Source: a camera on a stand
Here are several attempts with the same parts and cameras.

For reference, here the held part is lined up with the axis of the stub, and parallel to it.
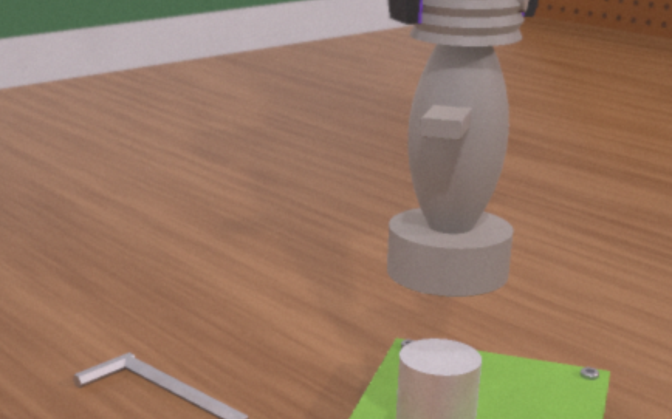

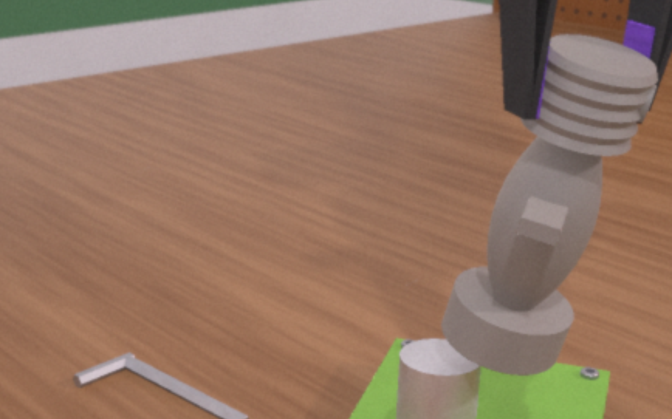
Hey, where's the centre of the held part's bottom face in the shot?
(499, 339)
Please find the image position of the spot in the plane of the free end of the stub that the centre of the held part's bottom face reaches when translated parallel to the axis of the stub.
(496, 361)
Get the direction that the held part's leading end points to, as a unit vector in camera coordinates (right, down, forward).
[-0.17, 0.82, 0.55]

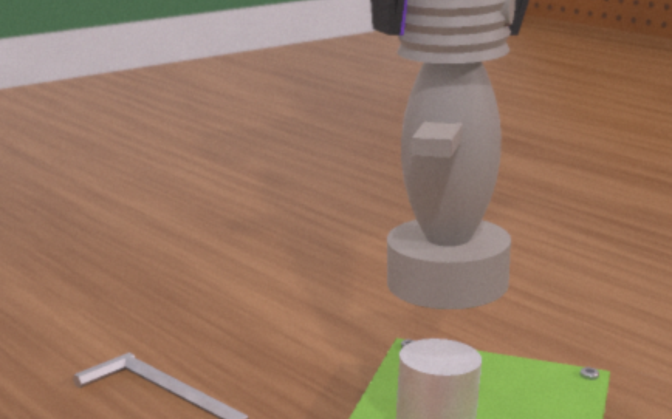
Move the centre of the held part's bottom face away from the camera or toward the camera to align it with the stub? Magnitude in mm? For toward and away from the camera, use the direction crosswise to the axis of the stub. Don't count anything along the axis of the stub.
toward, 0.3 mm
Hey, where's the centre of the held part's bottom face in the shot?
(447, 284)
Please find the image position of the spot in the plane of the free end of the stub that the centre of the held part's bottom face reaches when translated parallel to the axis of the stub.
(441, 356)
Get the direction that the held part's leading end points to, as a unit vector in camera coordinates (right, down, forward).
[0.06, 0.90, 0.43]

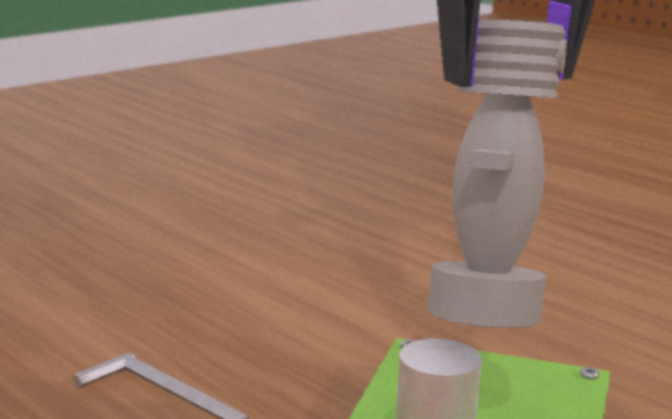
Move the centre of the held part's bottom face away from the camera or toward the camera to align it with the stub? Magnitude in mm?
toward, 15.7 mm
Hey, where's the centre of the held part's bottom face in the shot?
(483, 315)
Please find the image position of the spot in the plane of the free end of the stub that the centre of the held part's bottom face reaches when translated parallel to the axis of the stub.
(482, 331)
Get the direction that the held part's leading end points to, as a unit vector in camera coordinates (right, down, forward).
[-0.07, 0.98, 0.20]

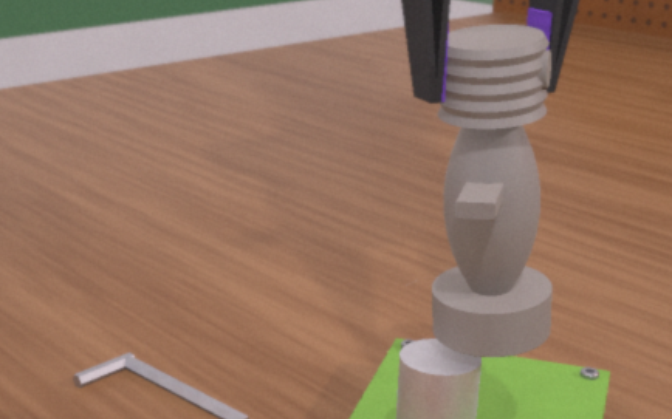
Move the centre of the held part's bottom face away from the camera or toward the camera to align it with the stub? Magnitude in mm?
toward, 6.8 mm
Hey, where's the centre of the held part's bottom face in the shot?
(491, 329)
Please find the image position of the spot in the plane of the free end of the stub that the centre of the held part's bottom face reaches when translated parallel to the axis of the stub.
(489, 348)
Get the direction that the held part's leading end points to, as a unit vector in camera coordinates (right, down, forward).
[0.10, 0.89, 0.45]

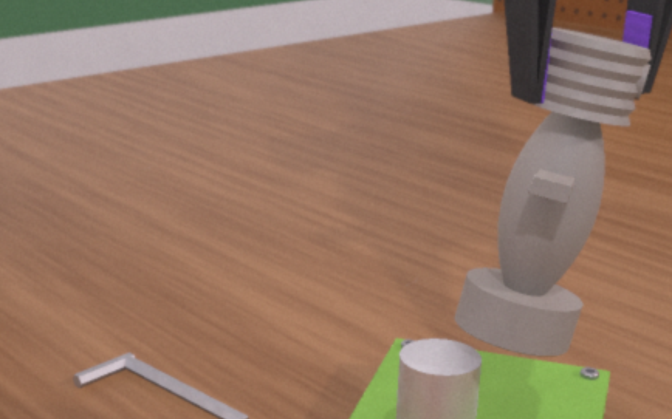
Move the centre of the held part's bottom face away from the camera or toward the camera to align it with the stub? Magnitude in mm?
toward, 7.5 mm
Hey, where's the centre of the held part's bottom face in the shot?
(510, 332)
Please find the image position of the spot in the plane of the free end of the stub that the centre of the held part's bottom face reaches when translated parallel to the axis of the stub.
(509, 349)
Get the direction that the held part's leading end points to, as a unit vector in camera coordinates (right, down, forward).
[-0.20, 0.92, 0.33]

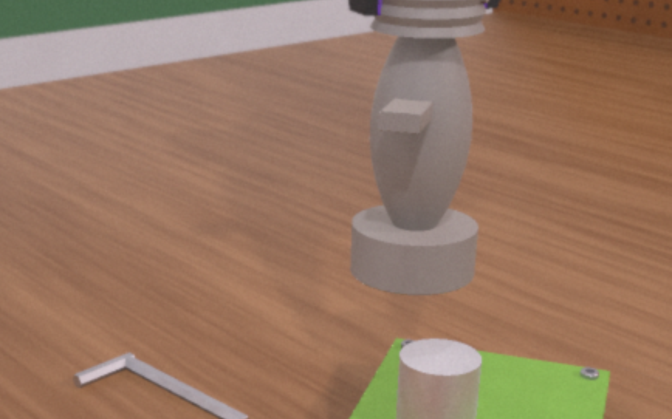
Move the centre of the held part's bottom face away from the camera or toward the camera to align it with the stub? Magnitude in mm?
away, 6.2 mm
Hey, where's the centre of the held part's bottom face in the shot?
(411, 271)
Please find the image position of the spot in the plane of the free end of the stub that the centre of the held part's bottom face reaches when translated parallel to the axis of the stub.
(405, 365)
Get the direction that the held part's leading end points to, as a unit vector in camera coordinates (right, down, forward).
[0.00, 0.91, 0.41]

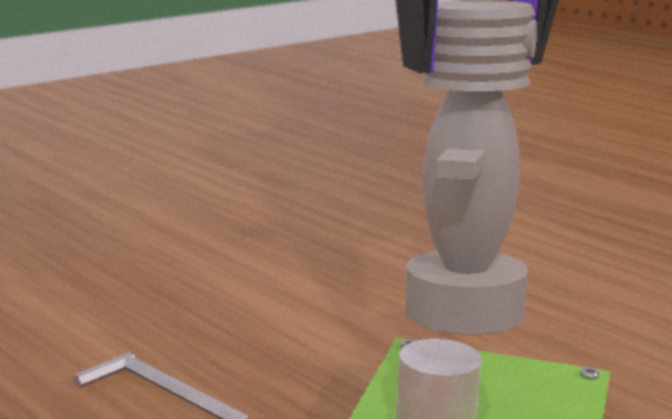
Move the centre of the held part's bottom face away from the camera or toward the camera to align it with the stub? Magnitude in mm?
toward, 2.5 mm
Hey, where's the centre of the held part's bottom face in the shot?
(464, 313)
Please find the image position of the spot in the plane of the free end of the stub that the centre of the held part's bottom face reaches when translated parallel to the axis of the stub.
(460, 353)
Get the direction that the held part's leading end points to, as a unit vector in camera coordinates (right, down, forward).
[0.02, 0.94, 0.35]
